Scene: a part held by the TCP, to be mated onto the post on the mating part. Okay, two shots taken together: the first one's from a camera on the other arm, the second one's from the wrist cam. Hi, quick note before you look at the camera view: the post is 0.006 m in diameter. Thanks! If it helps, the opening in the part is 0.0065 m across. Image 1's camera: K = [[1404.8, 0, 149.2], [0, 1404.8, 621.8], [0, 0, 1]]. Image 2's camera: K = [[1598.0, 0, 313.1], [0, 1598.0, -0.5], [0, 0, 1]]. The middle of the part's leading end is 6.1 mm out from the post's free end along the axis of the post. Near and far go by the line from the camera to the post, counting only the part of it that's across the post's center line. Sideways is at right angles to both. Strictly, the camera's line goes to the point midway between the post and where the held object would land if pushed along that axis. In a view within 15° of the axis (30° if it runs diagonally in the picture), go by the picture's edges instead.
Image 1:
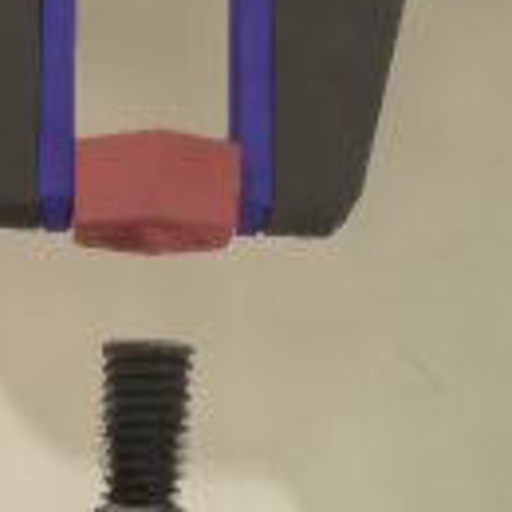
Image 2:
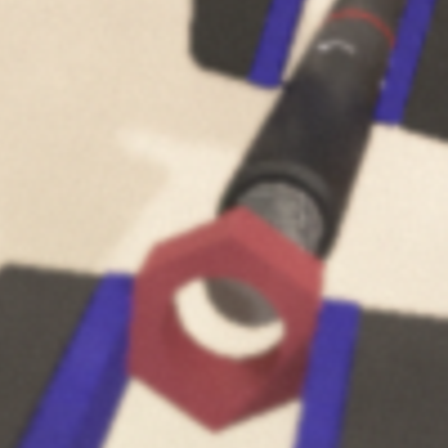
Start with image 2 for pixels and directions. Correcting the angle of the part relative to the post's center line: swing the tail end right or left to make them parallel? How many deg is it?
2 degrees left
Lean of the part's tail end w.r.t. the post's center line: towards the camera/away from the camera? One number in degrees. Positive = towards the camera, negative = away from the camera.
1
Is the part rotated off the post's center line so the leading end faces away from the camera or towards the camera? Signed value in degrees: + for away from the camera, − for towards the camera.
1
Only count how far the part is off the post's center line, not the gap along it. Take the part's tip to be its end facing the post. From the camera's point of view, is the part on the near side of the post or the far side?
The near side.
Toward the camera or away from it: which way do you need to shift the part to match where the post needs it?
Away
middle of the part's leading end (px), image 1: [153, 240]
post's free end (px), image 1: [148, 344]
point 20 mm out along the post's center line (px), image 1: [164, 11]
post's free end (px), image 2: [250, 283]
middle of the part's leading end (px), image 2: [235, 300]
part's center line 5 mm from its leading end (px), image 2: [222, 335]
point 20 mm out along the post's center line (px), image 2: [180, 440]
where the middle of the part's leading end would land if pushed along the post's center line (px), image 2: [253, 261]
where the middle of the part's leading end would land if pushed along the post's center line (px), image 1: [148, 341]
